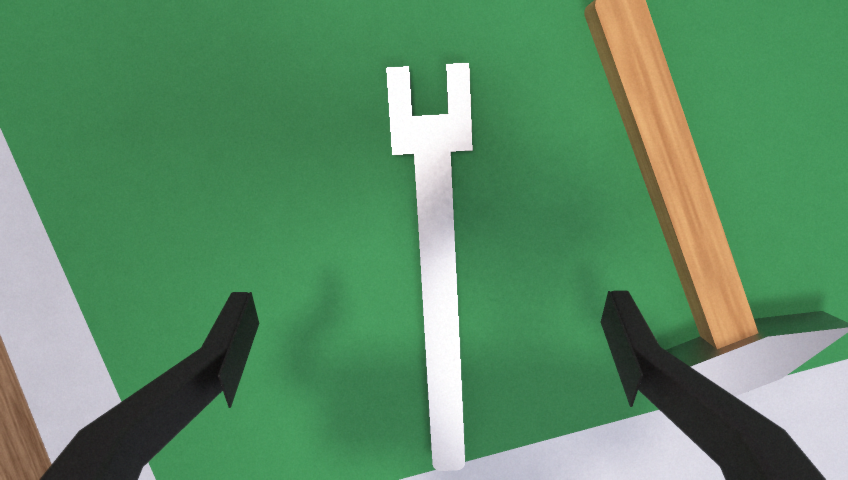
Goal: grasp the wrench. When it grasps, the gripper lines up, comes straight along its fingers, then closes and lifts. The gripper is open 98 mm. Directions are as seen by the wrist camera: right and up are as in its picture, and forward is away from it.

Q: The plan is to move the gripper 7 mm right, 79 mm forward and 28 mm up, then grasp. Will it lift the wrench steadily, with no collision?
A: Yes

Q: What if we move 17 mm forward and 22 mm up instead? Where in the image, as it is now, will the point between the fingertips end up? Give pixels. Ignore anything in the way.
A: (428, 230)

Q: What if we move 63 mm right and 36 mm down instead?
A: (653, 436)

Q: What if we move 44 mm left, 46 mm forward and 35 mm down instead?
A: (308, 389)

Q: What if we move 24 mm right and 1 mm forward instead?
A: (513, 306)

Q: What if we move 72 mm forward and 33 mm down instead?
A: (427, 367)

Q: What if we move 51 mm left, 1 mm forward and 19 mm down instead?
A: (250, 375)

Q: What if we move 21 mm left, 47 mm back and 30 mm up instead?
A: (325, 185)
